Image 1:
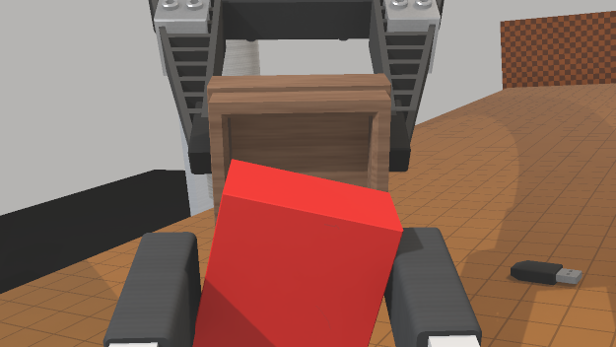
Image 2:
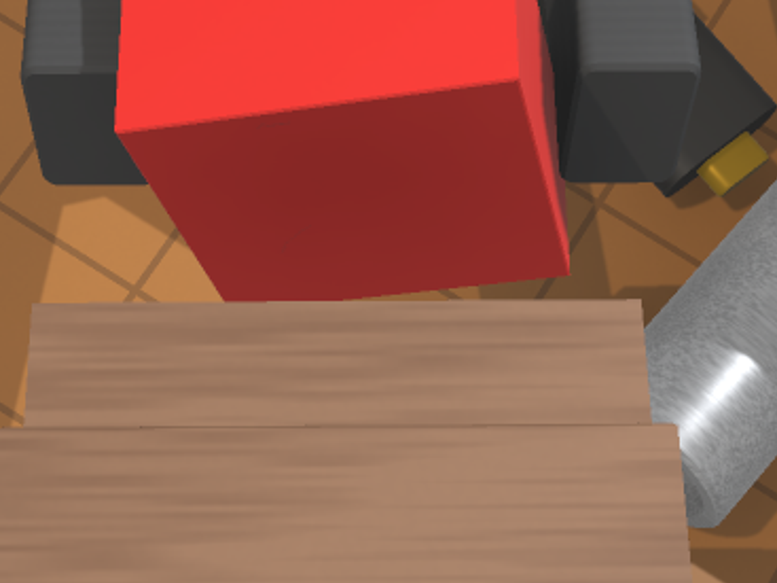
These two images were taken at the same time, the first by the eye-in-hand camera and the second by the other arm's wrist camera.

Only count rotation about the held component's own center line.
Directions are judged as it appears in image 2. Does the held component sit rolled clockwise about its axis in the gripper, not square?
no
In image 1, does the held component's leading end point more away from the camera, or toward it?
away
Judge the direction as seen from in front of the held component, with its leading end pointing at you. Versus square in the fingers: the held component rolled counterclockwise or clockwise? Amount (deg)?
counterclockwise, 14°
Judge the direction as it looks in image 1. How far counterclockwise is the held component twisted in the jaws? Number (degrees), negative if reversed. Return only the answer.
-14
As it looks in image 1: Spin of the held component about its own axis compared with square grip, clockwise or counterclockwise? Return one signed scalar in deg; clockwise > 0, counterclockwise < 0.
14
